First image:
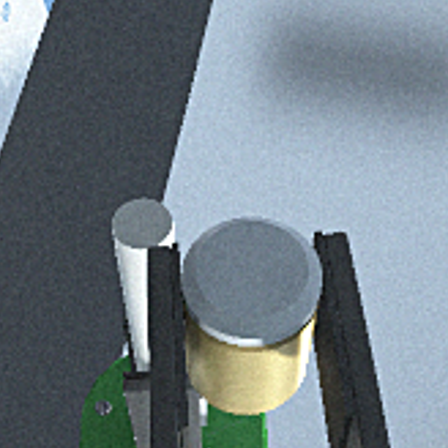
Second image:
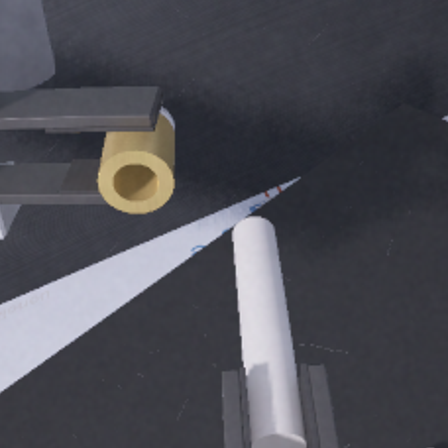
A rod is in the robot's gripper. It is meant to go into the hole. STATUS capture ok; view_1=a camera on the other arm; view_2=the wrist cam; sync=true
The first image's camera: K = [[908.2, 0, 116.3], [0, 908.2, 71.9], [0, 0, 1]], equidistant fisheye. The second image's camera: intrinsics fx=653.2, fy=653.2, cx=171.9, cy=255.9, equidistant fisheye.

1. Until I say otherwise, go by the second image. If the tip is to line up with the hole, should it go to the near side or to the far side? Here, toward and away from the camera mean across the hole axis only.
Near side
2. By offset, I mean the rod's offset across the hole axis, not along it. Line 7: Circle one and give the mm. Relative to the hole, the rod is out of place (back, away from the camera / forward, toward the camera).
Back, away from the camera, 15 mm
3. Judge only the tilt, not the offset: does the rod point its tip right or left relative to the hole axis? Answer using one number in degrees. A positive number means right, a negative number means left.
0
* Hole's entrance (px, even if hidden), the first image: (246, 359)
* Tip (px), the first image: (142, 223)
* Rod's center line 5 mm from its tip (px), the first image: (144, 238)
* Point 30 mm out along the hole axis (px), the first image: (241, 427)
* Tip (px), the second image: (253, 233)
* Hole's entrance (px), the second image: (135, 183)
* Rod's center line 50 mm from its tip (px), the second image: (272, 391)
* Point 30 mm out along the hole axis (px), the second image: (127, 265)
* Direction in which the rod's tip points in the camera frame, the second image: [0.01, -0.66, 0.75]
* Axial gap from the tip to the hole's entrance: 2 mm
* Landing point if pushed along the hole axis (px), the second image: (252, 227)
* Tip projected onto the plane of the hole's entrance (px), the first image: (141, 215)
